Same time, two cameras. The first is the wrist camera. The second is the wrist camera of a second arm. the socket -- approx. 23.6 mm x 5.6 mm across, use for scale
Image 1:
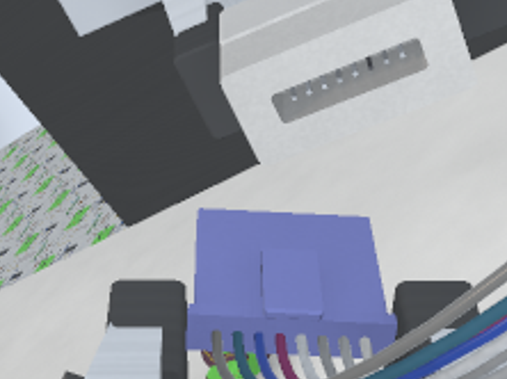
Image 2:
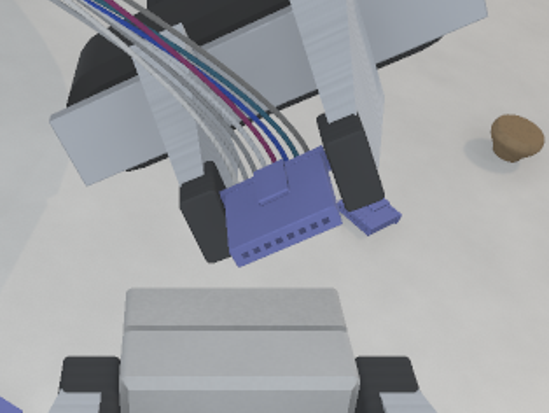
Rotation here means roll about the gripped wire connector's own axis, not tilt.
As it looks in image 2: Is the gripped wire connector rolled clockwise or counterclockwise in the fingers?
counterclockwise
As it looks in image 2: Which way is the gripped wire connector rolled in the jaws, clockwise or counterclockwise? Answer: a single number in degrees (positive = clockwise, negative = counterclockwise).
-3
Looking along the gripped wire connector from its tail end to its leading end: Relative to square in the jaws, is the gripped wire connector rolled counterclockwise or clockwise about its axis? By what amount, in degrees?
3° clockwise
